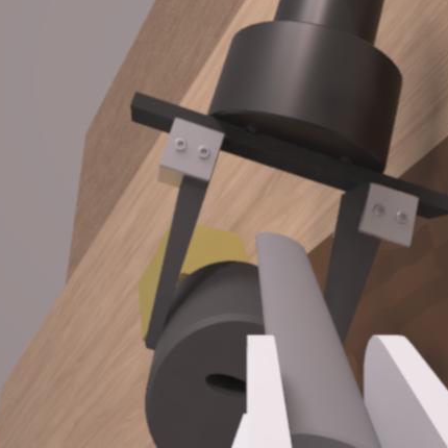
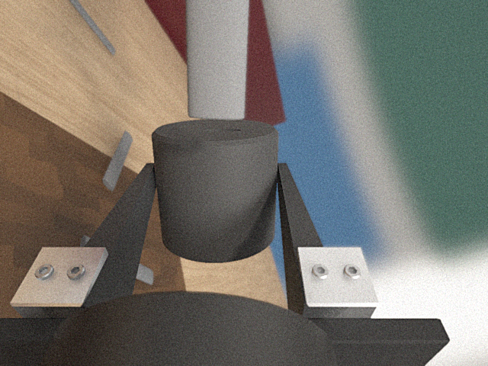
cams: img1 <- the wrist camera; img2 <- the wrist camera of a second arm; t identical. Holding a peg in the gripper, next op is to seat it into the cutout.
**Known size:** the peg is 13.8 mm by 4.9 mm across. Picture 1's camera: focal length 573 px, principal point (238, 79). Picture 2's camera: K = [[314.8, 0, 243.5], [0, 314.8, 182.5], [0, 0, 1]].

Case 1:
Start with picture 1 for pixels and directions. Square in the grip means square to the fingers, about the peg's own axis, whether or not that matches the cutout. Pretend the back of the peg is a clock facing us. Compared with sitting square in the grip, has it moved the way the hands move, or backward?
It has moved the way the hands move, 18°.
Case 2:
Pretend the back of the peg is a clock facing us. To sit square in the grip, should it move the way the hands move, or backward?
It should move backward, 18°.
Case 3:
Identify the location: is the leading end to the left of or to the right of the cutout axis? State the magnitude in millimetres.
19.5 mm right
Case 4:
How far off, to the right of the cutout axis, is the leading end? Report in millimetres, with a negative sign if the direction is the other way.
19.5
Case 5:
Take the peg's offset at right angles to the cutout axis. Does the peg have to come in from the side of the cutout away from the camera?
No
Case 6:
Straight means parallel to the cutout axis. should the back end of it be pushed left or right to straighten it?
right
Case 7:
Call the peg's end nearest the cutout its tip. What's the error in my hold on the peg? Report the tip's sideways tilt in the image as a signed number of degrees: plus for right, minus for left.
2°
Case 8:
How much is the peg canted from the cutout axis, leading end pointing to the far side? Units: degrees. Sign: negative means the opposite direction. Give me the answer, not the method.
1
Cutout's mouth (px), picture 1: (229, 385)
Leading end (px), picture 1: (280, 243)
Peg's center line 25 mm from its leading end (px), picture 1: (288, 275)
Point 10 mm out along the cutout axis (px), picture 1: (230, 406)
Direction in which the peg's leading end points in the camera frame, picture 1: [0.00, 0.00, 1.00]
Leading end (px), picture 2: (216, 118)
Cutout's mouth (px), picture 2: (222, 130)
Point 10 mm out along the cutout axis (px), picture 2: (221, 104)
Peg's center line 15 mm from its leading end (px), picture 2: (216, 52)
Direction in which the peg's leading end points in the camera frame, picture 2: [-0.04, 0.94, 0.35]
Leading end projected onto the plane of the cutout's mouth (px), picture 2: (217, 163)
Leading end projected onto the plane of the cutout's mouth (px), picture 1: (275, 231)
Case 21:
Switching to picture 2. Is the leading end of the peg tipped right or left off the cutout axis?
Left
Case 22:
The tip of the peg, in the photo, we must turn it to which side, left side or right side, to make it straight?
right
